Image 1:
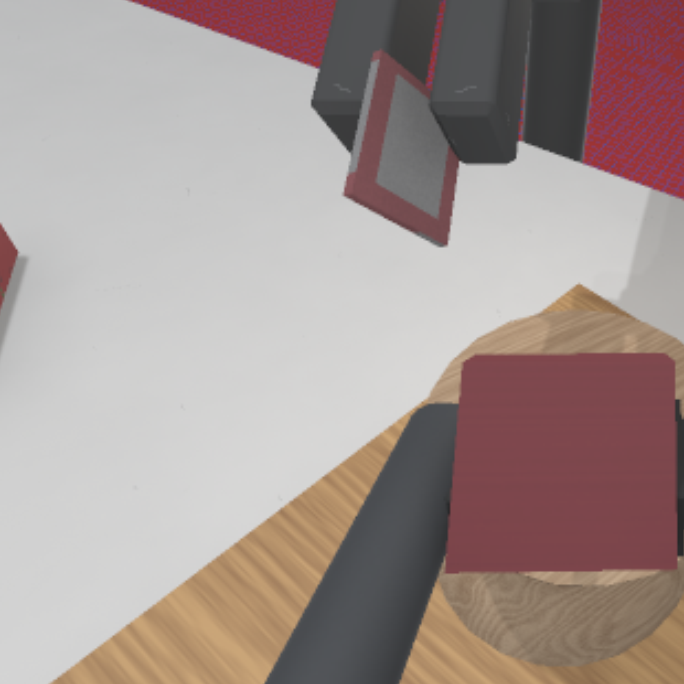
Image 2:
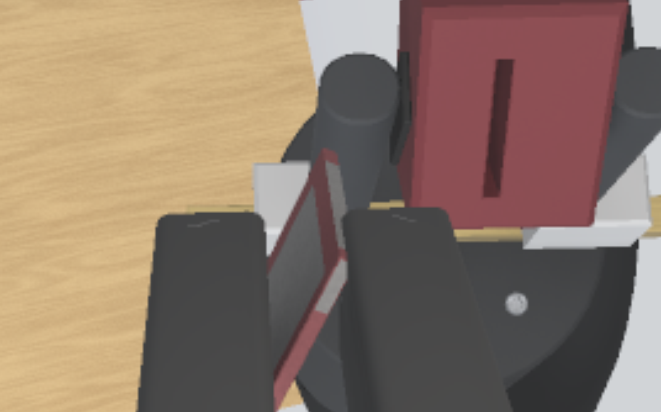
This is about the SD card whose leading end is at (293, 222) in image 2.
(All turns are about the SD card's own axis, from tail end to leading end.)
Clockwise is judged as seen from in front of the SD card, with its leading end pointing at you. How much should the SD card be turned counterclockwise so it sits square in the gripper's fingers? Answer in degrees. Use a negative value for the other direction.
-24
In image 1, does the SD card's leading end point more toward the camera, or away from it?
Toward
